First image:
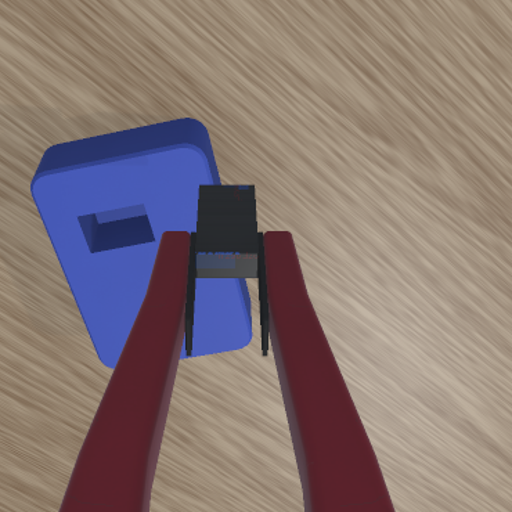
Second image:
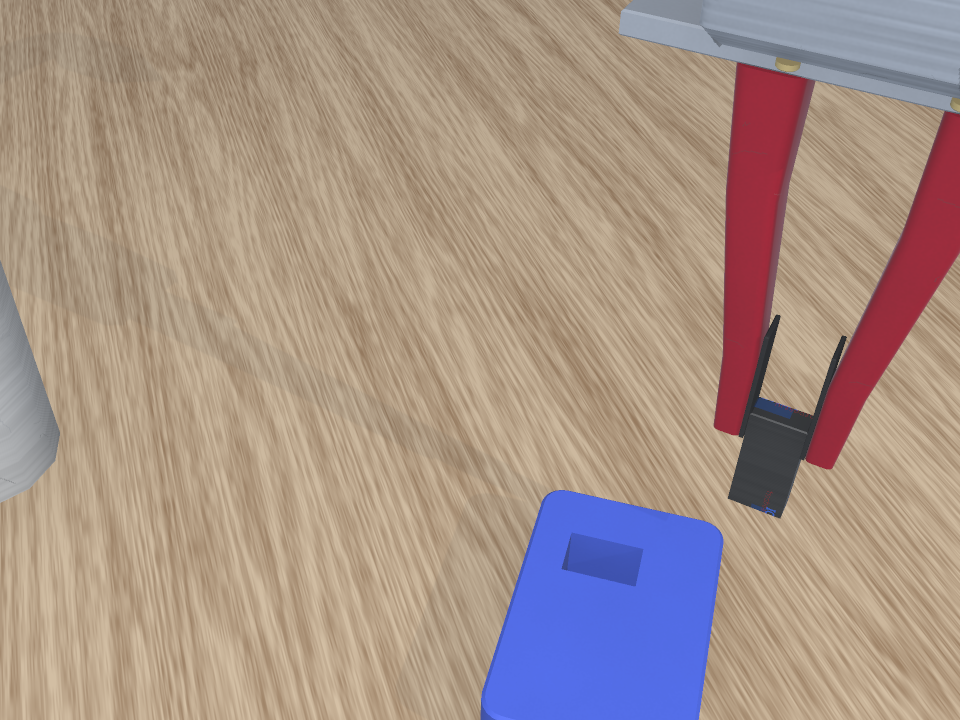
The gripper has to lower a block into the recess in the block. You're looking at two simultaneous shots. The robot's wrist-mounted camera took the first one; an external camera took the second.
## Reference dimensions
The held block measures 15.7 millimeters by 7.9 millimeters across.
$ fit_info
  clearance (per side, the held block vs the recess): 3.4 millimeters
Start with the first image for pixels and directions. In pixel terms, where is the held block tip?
[226, 196]

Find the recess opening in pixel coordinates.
[116, 229]

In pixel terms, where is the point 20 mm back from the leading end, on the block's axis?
[226, 233]

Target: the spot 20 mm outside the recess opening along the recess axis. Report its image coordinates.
[109, 263]

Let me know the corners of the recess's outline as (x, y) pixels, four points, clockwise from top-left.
[76, 216], [143, 203], [155, 241], [90, 253]

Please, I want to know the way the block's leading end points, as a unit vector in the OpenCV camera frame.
[0.00, -0.56, 0.83]

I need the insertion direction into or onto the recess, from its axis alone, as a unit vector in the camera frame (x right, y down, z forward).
[0.00, -0.56, 0.83]

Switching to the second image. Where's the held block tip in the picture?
[757, 500]

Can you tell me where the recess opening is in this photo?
[602, 558]

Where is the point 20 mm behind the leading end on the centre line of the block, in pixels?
[771, 453]

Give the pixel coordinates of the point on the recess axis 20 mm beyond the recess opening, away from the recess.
[609, 516]

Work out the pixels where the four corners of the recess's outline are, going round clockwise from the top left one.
[571, 532], [643, 549], [635, 586], [561, 569]

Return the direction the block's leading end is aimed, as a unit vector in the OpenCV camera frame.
[-0.01, 0.74, 0.67]

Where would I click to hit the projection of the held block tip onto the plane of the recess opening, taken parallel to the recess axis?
[743, 548]

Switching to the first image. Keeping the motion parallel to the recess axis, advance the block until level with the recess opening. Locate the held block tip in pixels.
[226, 160]

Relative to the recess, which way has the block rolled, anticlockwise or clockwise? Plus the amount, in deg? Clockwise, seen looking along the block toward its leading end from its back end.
12 degrees clockwise

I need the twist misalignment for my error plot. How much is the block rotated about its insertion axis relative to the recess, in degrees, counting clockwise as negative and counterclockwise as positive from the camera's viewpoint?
-12°

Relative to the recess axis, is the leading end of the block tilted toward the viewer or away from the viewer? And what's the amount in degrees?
0 degrees

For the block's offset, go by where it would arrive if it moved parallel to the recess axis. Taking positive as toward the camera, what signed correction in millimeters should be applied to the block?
-29.9 mm

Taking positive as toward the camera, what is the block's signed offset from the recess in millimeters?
+29.9 mm

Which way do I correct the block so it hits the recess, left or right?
left
